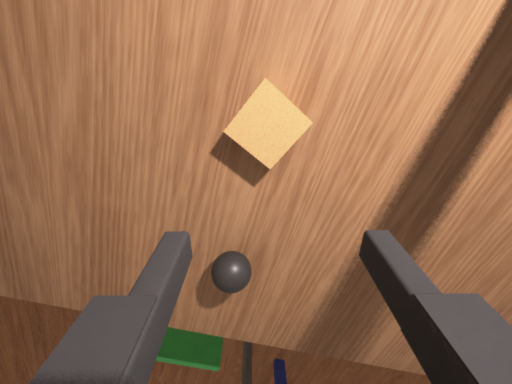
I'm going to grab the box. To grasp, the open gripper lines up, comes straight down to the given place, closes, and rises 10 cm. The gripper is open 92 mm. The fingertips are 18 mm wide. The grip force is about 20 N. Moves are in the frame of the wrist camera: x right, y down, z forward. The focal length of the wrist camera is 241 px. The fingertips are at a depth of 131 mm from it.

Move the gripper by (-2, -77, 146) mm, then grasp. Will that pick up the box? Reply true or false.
false
